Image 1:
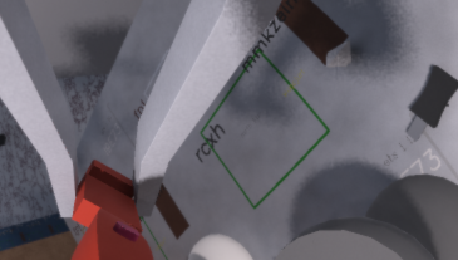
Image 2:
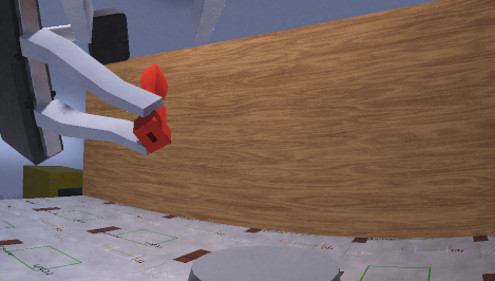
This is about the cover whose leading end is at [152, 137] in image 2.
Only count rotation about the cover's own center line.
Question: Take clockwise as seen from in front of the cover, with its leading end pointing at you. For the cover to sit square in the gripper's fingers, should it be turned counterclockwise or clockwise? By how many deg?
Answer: Clockwise, 30°
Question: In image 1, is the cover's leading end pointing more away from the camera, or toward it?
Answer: Away
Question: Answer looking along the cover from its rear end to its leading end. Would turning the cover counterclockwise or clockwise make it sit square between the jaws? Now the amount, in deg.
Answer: Counterclockwise, 30°
